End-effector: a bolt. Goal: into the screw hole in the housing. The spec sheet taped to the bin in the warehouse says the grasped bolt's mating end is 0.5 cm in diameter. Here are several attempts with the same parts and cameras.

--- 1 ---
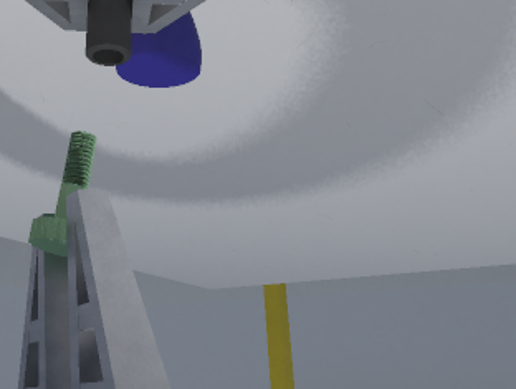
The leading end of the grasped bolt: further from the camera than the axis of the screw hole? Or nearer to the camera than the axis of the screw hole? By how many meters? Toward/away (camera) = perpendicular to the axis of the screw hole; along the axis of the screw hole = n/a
further, 0.0060 m

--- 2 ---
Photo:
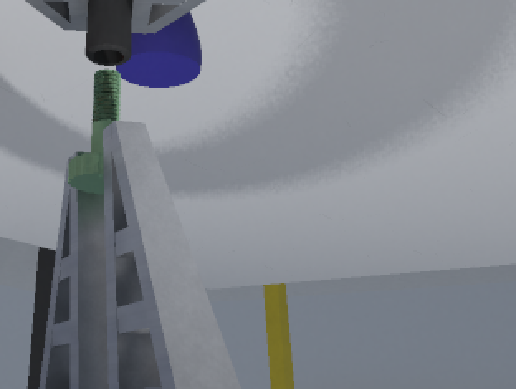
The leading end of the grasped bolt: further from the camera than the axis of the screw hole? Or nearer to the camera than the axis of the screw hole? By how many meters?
0.0000 m

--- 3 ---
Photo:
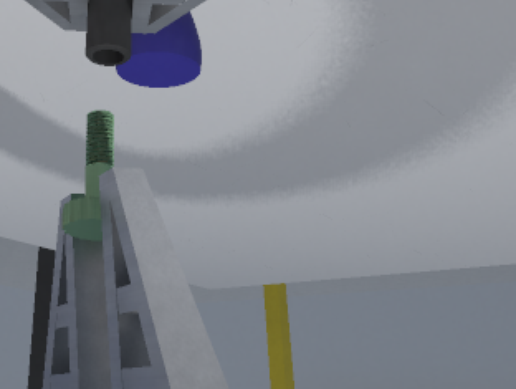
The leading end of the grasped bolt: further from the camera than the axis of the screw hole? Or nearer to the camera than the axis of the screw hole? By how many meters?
further, 0.0007 m

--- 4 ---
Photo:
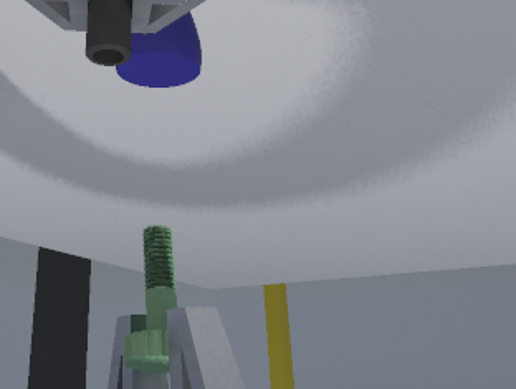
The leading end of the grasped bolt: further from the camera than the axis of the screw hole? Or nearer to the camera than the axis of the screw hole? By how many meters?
further, 0.0035 m

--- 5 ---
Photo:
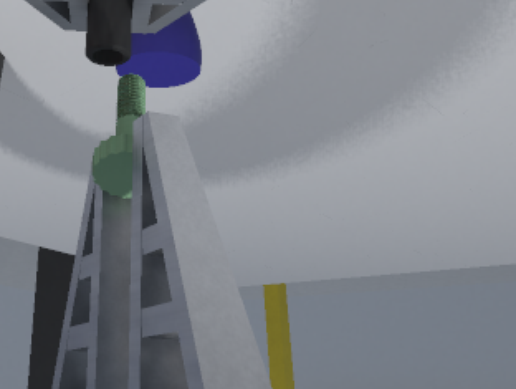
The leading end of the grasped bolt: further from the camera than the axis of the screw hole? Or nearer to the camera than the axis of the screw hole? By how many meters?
nearer, 0.0010 m

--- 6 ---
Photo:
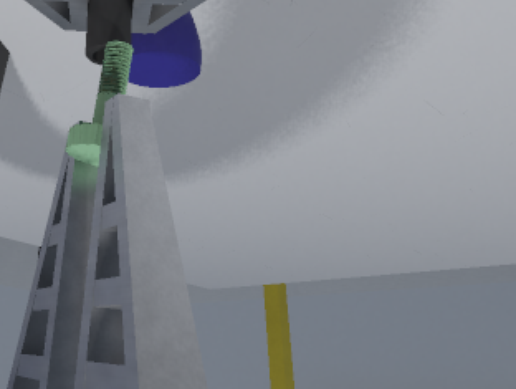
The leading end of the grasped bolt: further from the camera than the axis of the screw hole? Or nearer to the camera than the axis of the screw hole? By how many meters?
nearer, 0.0050 m

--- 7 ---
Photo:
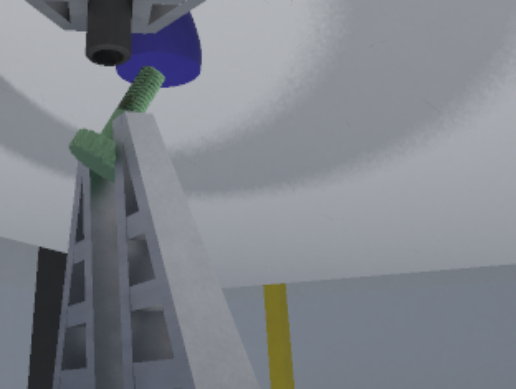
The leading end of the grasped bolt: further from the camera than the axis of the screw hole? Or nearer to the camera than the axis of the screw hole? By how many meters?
further, 0.0031 m

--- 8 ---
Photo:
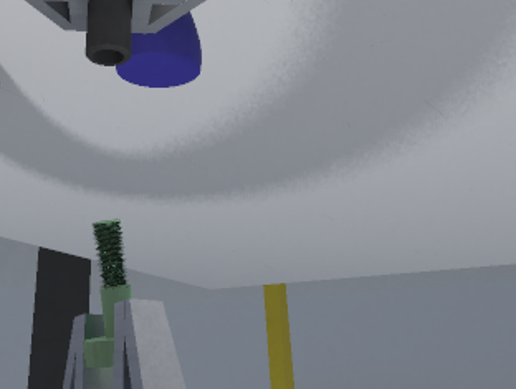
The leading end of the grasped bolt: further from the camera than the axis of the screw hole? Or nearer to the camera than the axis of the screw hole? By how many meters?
nearer, 0.0016 m
